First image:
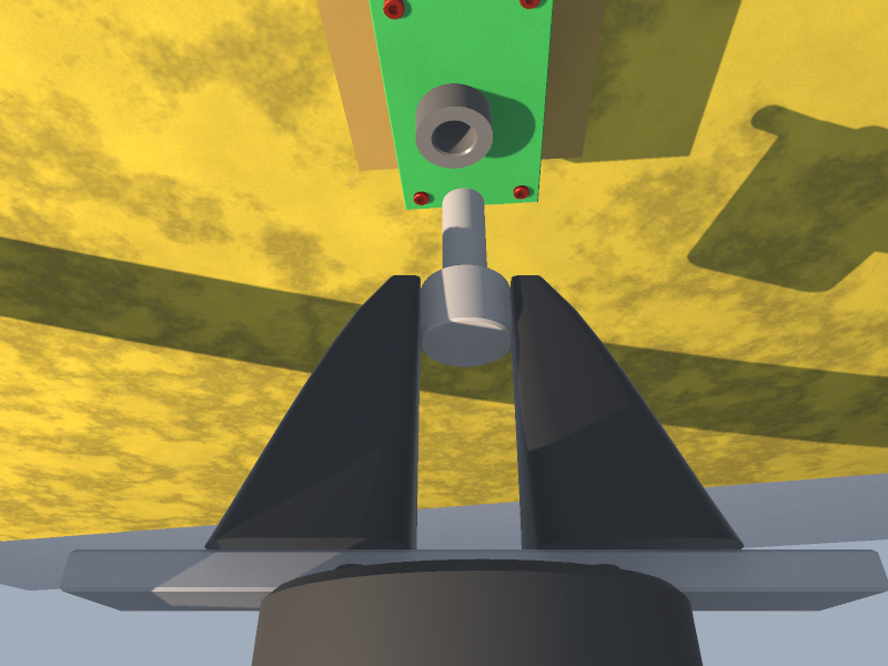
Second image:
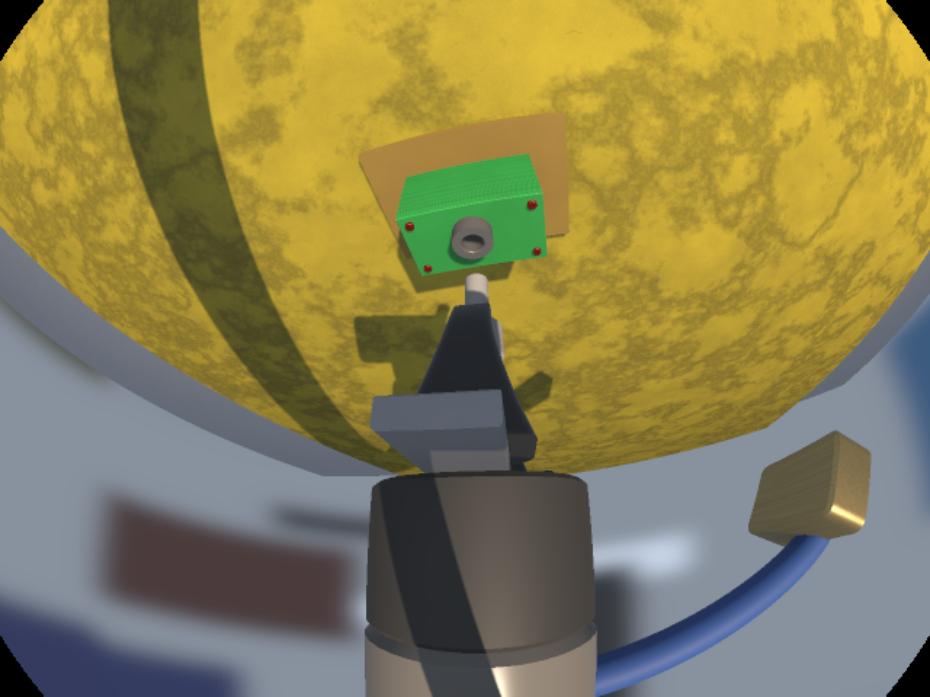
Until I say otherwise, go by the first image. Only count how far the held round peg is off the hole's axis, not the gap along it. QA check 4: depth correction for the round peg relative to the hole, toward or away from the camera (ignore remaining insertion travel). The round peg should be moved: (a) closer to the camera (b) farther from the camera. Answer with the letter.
b

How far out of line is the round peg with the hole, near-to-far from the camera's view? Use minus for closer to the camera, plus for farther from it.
-0.7 mm

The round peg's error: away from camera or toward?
Toward the camera.

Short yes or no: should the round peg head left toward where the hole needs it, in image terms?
Yes
